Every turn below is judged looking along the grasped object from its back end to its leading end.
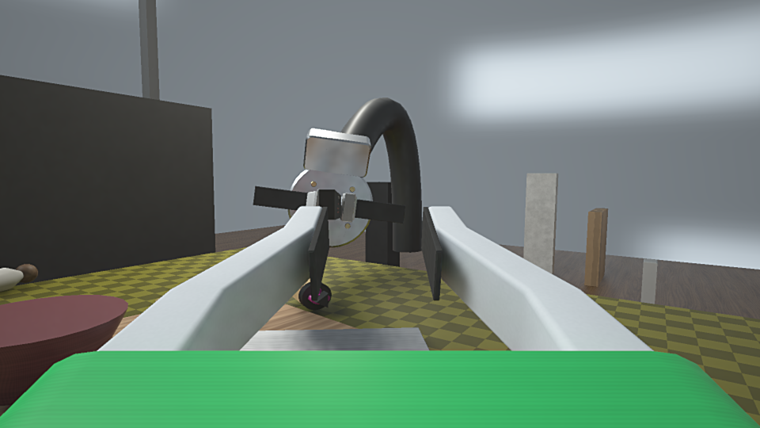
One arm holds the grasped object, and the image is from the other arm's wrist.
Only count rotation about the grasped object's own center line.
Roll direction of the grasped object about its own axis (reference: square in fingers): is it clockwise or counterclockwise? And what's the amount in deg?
clockwise, 7.0°
